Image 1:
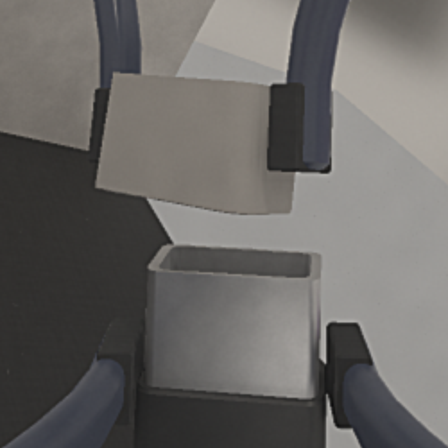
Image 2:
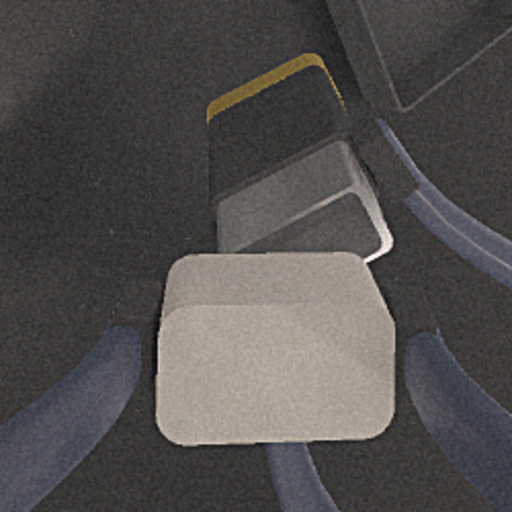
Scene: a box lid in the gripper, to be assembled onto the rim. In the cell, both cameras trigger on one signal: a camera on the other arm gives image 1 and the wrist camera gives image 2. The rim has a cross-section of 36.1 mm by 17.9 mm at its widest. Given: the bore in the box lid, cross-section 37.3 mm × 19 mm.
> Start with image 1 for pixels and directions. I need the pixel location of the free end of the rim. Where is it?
(237, 261)

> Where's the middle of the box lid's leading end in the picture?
(191, 199)

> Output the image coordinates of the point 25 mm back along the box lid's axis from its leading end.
(206, 84)

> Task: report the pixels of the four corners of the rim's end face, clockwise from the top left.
(164, 243), (322, 252), (320, 281), (145, 270)

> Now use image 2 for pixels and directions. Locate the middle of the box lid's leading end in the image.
(269, 311)

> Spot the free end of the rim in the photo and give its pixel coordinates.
(306, 252)

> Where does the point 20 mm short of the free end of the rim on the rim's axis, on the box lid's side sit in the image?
(318, 307)

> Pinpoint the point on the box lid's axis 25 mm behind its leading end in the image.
(277, 372)

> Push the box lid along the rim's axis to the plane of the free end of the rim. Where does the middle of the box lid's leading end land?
(264, 276)

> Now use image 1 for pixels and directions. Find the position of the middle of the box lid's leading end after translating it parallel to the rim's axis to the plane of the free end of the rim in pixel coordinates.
(189, 258)

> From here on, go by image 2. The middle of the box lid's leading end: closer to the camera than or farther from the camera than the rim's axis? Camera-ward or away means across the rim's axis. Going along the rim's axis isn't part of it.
farther

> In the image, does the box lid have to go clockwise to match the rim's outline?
No.

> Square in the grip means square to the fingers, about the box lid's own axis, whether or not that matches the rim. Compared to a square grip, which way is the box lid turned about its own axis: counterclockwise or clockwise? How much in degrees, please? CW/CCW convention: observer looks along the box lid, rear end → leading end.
counterclockwise, 1°

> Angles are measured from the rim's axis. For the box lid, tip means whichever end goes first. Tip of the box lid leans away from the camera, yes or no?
Yes

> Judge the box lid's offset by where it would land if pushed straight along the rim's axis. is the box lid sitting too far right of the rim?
no

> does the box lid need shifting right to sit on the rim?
yes
